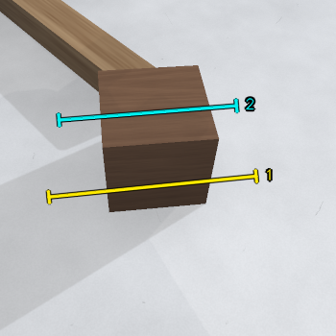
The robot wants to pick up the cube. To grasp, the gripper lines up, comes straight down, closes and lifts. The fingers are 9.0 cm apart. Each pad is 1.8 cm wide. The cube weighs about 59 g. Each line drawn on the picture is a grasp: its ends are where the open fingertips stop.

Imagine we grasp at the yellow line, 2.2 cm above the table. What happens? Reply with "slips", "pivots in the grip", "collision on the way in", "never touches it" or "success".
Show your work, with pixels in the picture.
Open fingertips: [48, 196] and [256, 176]
Way in: clear.
The fingers overlap it by 2.4 cm from their tips.
Width at the pads: 4.6 cm
Once gripped, the pads press on it head-on.
Weight: about 59 g
Center of mass: [153, 139], 2.2 cm horizontally from the middle of where it's gripped
The pads can hold that.
Answer: success
